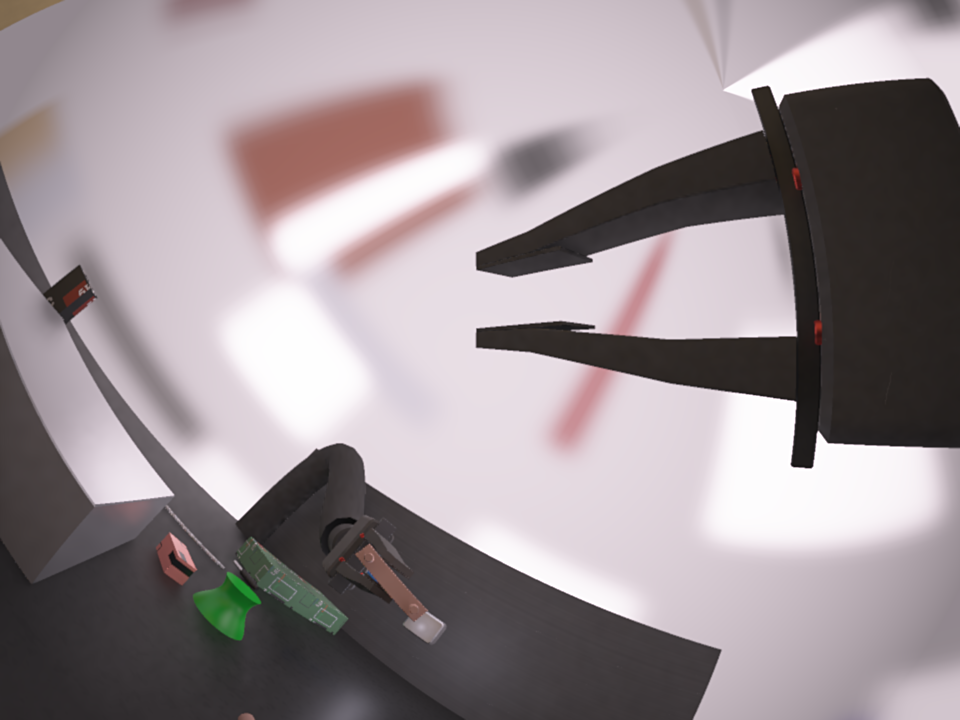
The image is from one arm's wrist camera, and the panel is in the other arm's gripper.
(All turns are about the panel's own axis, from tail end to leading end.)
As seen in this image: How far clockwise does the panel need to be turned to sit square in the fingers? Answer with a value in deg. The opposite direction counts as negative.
-13
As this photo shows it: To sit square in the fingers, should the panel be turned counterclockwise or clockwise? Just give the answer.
Counterclockwise
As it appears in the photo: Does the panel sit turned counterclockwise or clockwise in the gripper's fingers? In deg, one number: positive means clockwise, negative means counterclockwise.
13
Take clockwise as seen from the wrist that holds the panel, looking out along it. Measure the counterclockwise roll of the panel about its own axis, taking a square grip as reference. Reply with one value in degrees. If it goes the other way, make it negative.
13
